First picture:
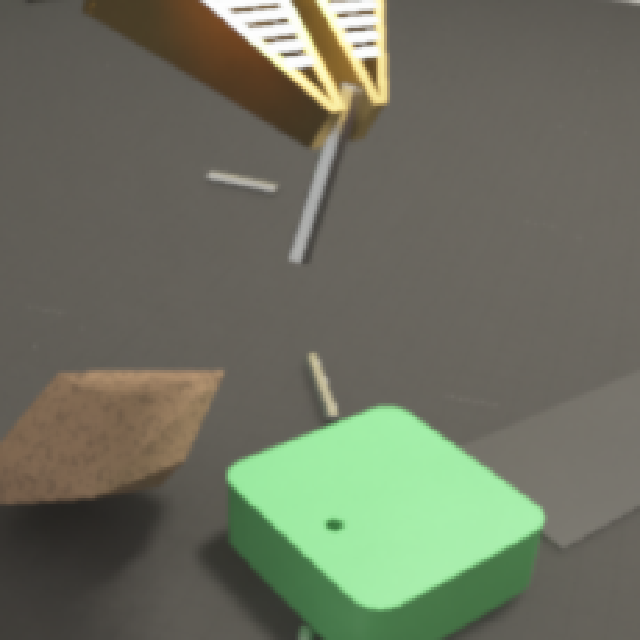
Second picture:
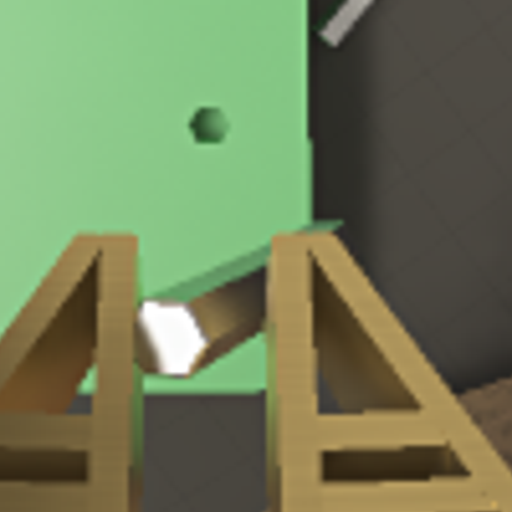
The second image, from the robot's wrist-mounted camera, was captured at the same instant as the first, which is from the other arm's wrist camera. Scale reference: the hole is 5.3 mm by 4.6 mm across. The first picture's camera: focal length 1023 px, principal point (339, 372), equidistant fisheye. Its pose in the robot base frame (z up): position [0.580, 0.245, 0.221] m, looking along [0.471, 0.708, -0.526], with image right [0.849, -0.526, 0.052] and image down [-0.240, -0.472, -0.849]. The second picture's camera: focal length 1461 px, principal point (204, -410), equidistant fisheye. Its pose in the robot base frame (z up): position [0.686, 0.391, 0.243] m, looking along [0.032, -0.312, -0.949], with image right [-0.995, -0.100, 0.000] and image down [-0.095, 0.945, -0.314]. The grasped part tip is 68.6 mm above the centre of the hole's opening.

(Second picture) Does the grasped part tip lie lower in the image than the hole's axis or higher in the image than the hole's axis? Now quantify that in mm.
6.4 mm lower
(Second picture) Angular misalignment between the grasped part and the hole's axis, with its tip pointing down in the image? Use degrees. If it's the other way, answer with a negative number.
0
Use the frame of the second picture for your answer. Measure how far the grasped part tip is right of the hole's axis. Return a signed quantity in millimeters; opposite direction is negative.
+8.7
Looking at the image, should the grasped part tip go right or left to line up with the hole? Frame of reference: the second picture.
Left
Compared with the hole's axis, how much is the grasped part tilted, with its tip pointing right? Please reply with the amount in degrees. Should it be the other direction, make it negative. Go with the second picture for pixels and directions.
+18
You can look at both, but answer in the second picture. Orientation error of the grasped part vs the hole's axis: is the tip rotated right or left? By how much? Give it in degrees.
18° right
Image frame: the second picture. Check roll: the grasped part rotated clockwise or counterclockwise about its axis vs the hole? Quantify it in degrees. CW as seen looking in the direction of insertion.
Hard to tell from this view: somewhere between 21° clockwise and 10° counterclockwise. A closer look or another angle would help.
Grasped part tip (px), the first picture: (298, 261)
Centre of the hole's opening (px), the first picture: (334, 525)
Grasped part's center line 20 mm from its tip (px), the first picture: (326, 167)
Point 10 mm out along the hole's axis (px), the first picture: (336, 492)
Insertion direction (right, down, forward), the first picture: [-0.05, 0.85, 0.53]
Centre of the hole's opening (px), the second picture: (209, 125)
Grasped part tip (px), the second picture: (329, 249)
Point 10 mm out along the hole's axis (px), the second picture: (209, 129)
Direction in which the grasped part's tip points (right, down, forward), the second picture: [0.31, 0.30, 0.90]
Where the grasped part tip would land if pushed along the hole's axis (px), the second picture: (281, 176)
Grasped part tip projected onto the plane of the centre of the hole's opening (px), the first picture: (289, 523)
